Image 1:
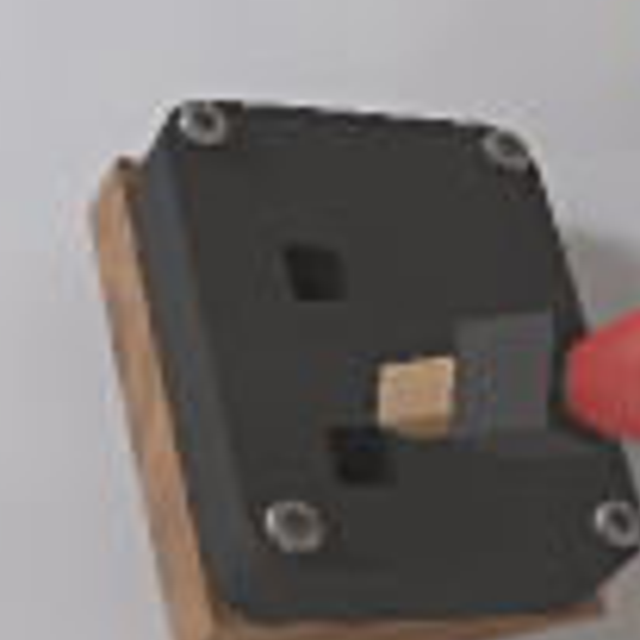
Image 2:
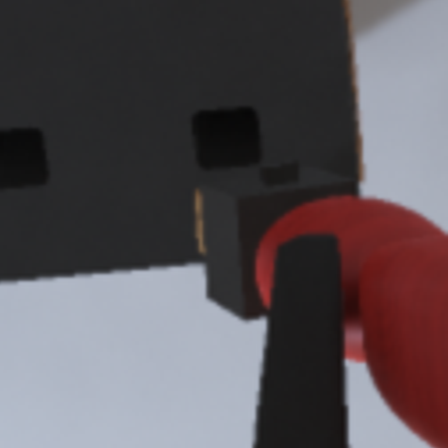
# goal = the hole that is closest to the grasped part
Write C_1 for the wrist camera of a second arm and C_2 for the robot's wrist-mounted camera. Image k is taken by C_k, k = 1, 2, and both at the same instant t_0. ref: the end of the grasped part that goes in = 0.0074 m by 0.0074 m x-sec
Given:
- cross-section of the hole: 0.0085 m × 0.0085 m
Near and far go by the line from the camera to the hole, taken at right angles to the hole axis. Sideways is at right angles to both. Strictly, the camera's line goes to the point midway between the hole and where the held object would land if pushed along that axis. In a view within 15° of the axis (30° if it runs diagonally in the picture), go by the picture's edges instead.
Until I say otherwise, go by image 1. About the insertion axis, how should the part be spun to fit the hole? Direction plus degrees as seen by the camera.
CCW 5.7°
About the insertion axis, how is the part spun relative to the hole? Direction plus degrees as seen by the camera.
CW 5.7°
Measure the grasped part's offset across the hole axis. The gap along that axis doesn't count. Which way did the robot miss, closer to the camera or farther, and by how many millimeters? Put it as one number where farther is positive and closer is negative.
-1.4 mm
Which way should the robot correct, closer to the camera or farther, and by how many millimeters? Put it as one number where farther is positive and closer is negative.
+1.4 mm
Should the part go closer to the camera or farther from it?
Farther
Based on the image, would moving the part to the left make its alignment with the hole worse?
Yes
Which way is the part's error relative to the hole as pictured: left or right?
Left
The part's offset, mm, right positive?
-0.9 mm
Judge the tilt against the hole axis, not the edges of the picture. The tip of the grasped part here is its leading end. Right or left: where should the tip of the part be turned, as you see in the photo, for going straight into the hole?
right
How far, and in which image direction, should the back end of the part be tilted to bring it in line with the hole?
33.4° to the left
